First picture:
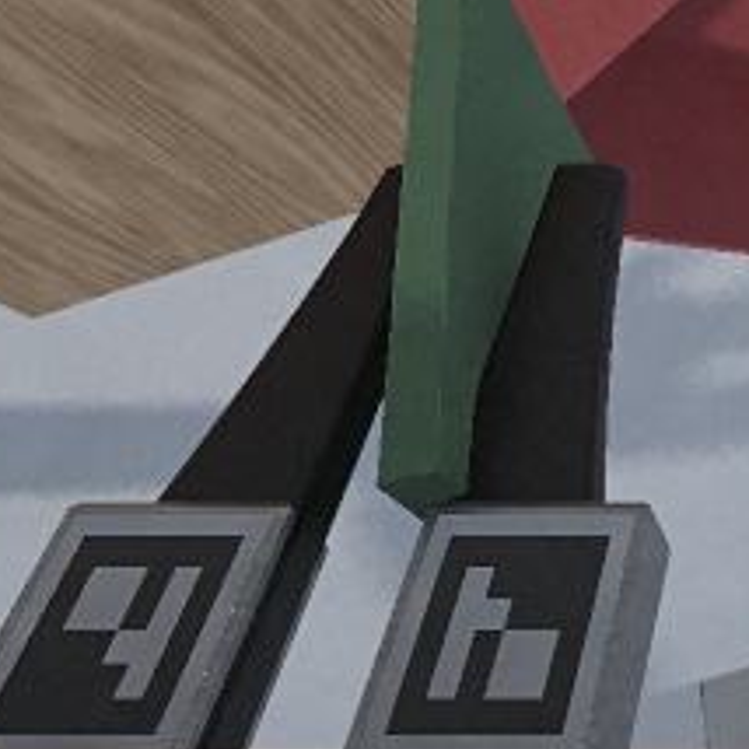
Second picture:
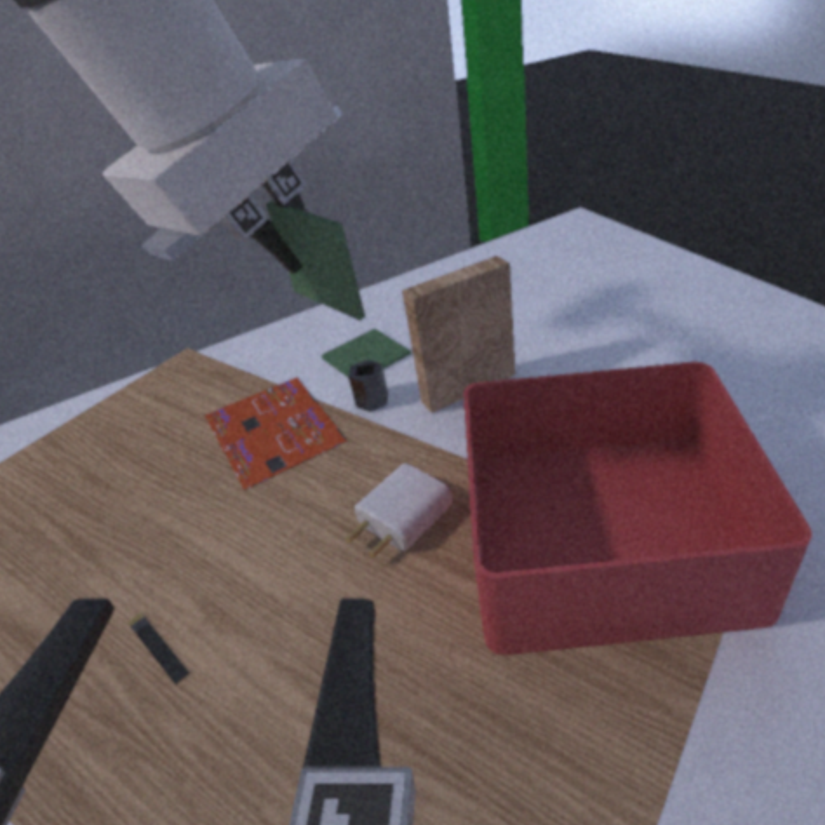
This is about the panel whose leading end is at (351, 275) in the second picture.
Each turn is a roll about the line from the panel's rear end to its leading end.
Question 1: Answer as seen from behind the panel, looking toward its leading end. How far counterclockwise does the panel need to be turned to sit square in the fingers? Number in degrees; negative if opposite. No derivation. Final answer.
-15
